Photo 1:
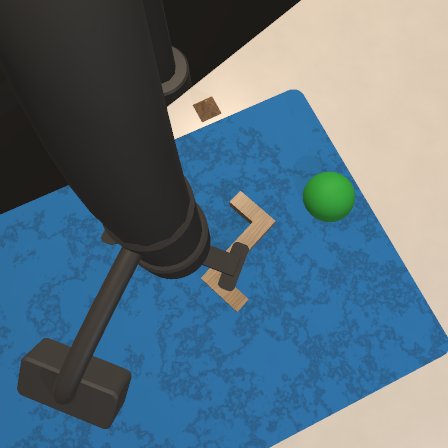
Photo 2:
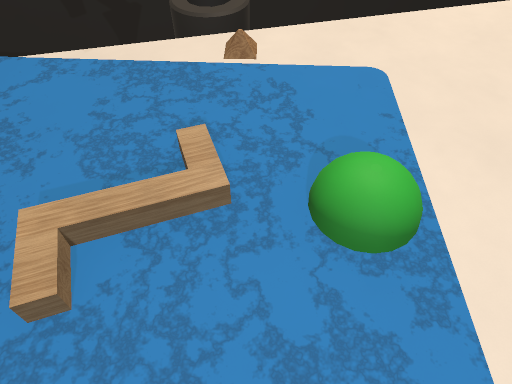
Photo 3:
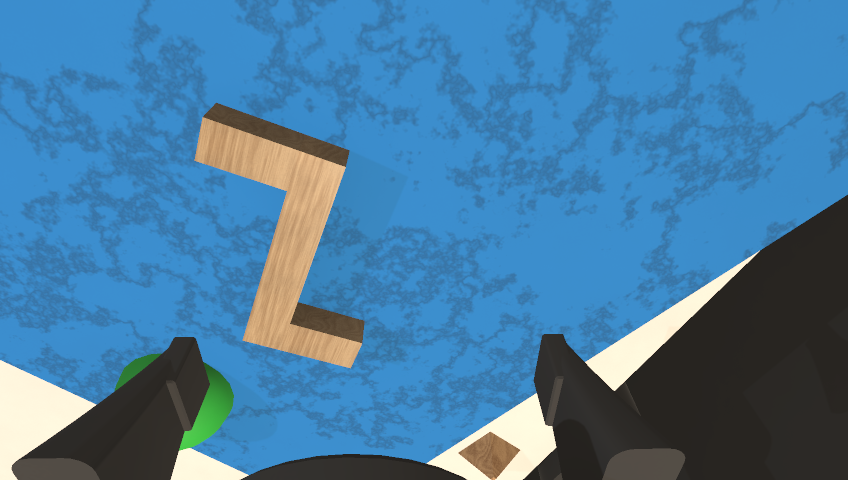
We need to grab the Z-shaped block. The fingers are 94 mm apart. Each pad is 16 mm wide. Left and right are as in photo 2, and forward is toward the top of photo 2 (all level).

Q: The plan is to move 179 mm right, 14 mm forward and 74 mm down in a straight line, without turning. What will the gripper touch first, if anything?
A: Nothing
